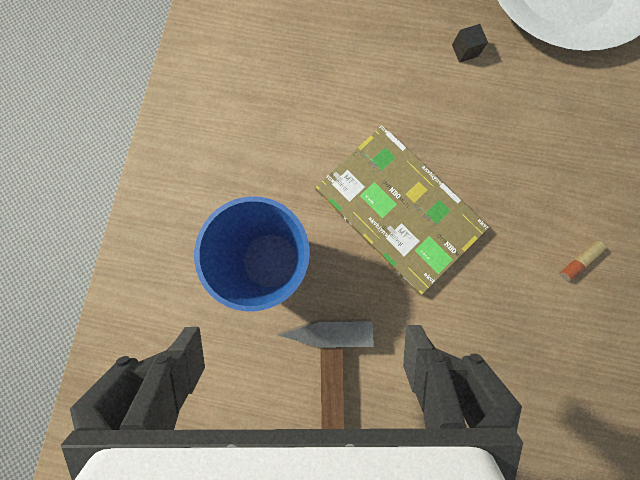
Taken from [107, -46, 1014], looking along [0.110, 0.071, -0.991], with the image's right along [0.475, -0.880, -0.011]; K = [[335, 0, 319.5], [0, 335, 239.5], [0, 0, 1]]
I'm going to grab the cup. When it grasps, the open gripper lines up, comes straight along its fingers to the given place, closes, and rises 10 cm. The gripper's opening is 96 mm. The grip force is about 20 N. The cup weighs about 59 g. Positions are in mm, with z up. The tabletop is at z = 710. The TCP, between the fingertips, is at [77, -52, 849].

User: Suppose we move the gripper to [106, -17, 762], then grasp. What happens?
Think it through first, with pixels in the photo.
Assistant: Open fingertips: [224, 267] and [352, 266]
Their height above the table: 52 mm
Way in: a finger hits the cup at [209, 292].
Answer: A finger hits the cup on the way in.
